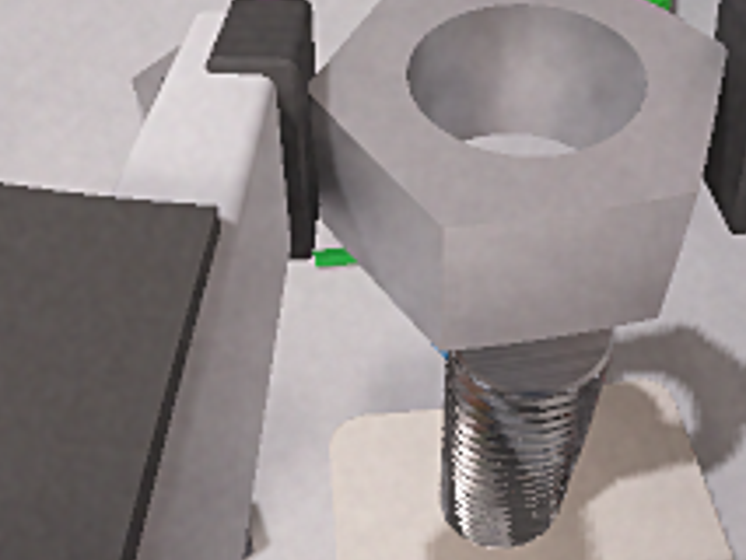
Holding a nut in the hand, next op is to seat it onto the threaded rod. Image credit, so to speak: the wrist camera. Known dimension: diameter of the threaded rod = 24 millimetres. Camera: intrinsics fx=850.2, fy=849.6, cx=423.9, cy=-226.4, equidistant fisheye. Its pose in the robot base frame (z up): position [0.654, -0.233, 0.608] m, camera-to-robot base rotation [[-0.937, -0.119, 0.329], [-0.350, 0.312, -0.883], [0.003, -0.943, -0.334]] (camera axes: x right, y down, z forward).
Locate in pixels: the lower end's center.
(514, 204)
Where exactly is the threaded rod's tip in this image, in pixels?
(533, 326)
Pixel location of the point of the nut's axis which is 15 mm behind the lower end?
(524, 111)
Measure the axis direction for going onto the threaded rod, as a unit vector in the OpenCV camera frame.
[0.00, 0.94, 0.33]
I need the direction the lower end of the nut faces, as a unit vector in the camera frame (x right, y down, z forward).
[0.00, 0.94, 0.34]
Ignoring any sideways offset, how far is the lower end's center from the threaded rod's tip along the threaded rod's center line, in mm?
29.1 mm
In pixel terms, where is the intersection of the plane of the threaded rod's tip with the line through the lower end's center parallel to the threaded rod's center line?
(499, 336)
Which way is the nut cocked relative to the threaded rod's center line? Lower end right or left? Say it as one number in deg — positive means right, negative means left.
0.0
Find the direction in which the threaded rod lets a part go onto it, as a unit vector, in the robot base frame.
[0.00, 0.00, -1.00]
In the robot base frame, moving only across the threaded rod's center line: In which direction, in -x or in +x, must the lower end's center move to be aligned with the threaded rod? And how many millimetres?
3.9 mm -x
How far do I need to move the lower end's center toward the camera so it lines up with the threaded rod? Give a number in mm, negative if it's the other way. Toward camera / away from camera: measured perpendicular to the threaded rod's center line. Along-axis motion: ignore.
-2.4
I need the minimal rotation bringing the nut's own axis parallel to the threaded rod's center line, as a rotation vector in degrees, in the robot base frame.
[0, 0, 0]
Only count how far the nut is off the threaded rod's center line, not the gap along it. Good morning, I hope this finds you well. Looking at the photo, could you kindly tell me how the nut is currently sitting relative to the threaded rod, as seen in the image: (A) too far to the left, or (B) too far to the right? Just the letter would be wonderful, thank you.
A
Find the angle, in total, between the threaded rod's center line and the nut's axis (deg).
0.1
